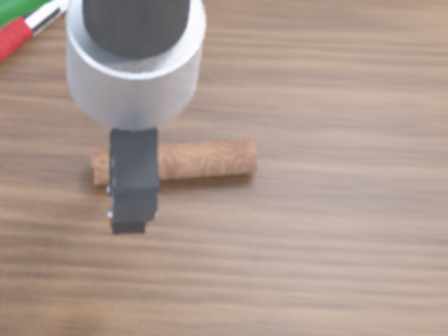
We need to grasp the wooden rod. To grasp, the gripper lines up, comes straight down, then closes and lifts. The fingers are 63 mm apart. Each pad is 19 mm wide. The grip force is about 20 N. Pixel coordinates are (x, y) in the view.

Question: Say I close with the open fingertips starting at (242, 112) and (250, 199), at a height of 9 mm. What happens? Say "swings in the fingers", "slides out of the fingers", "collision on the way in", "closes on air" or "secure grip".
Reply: secure grip
